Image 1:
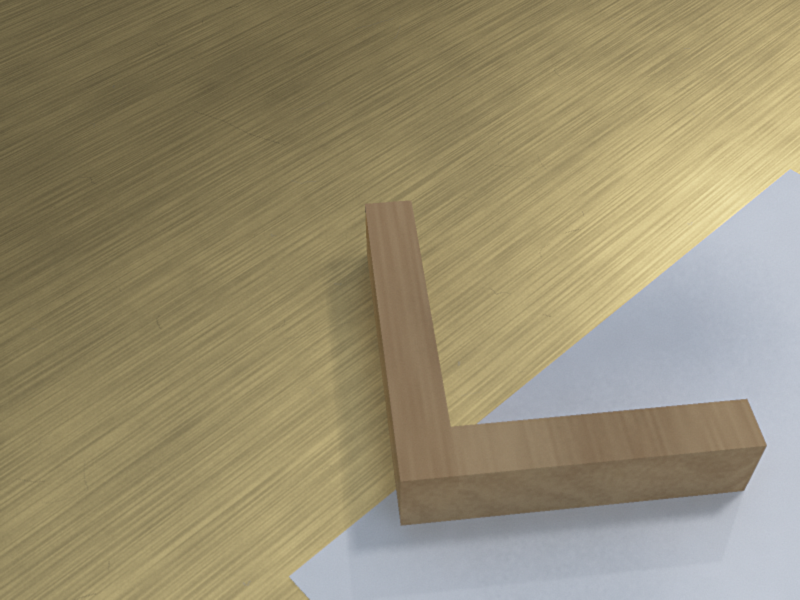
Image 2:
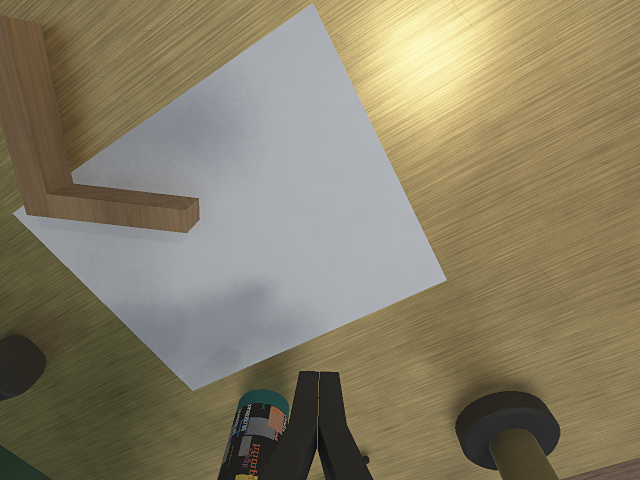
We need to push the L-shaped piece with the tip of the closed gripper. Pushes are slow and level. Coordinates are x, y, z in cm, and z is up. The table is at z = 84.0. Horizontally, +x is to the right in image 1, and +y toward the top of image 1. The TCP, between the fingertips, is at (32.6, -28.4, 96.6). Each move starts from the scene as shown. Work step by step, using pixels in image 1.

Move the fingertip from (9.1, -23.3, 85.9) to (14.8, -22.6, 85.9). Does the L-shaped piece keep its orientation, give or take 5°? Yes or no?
Center of mass: (487, 394)
Path: (279, 323) to (455, 308)
Looking along the push, its line passes 3.0 cm left of the center of mass.
Pushing on the left turns it clockwise.
Answer: No

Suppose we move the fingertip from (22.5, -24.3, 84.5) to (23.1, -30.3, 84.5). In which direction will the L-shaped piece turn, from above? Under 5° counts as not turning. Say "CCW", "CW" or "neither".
Center of mass: (487, 394)
Path: (693, 375) to (758, 544)
Looking along the push, its line passes 6.9 cm left of the center of mass.
Pushing on the left turns it clockwise.
Answer: CW
